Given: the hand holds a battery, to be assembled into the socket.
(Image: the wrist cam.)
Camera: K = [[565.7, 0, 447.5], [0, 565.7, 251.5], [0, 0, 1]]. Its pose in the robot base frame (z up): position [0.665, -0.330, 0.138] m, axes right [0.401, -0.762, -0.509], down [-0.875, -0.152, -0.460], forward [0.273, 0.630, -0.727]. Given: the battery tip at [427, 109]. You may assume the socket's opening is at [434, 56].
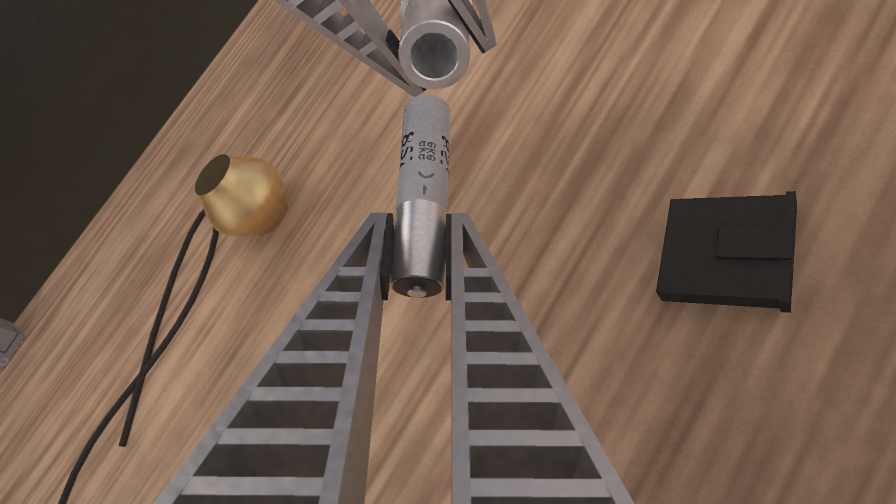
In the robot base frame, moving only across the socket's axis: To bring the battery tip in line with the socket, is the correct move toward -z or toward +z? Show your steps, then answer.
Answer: Move to the right ≈ 0.9 mm, along [0.36, -0.74, -0.57]
Move away from the viewer ≈ -2.1 mm, along [-0.48, 0.37, -0.79]
z: 0.9 × -0.57 + -2.1 × -0.79 = 1.1 mm
Answer: +z
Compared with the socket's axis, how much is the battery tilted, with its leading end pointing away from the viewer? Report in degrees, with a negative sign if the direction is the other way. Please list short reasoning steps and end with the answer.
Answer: Leading end at [427, 109]
30 mm back along its center line: [420, 224]
If it were straight, that would be at [422, 188]
The difference has a component of 41.8 px away from the viewer
At about 4.02 px/mm, that's 41.8 / 4.02 = 10.4 mm
Its tail end leans asin(10.4 / 30) = 20° that way, so its leading end points toward the viewer
Answer: -20
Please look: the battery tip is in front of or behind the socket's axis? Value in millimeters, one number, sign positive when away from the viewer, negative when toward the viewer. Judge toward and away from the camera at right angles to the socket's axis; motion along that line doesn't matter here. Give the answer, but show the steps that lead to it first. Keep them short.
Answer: Leading end at [427, 109], socket at [434, 56]
Gap along the axis ≈ 23.2 mm
Pushed straight in, it lands at [430, 64]
Its miss has a component of 7.9 px away from the viewer
Scale that way ≈ 3.77 px/mm
Offset = 7.9 / 3.77 = 2.1 mm
Answer: +2.1
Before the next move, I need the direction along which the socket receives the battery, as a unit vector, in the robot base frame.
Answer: [0.80, 0.56, -0.22]
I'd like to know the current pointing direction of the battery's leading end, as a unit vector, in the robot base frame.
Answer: [0.91, 0.40, 0.07]
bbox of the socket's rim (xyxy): [410, 33, 457, 79]
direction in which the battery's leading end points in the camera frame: [0.03, -0.89, 0.45]
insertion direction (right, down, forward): [0.00, -0.68, 0.73]
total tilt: 20 degrees
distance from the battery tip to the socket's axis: 2.3 mm
